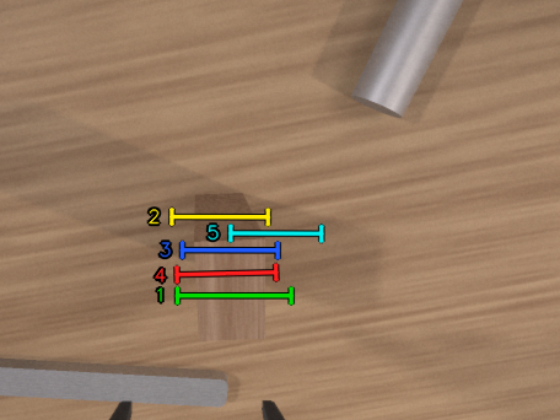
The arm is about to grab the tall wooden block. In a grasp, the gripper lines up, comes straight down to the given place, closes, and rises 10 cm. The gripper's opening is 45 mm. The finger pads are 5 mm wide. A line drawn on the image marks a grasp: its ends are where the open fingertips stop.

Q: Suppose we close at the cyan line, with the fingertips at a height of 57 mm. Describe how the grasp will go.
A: A finger hits the tall wooden block on the way in.
